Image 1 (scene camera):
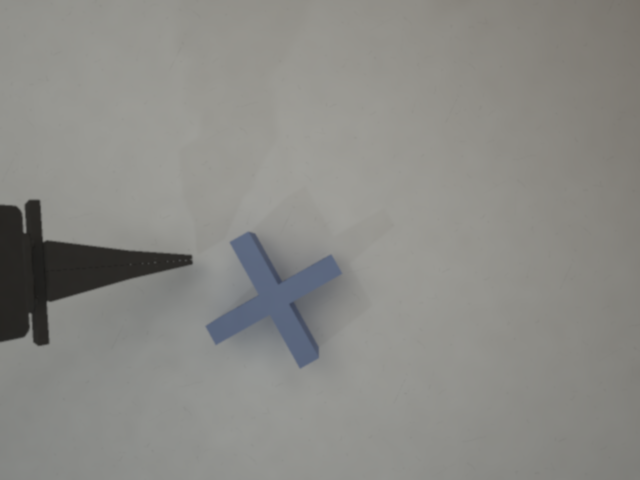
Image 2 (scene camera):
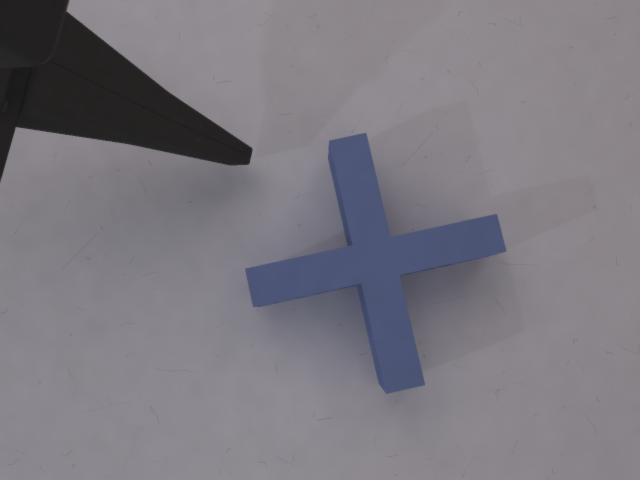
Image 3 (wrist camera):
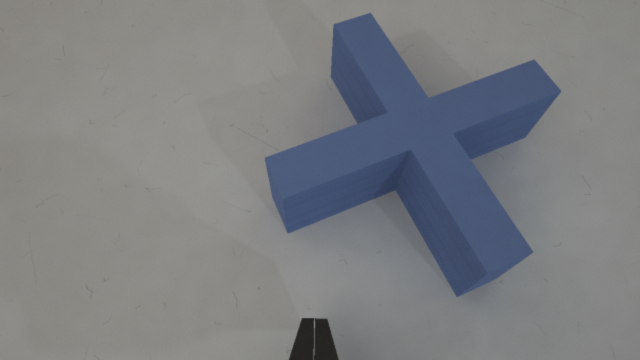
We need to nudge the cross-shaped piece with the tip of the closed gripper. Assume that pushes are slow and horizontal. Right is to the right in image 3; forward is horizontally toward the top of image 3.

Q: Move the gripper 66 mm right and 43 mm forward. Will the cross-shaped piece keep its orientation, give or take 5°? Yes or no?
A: No

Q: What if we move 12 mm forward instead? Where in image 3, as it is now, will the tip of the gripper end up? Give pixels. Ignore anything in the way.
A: (314, 297)

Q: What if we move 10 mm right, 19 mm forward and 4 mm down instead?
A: (344, 279)
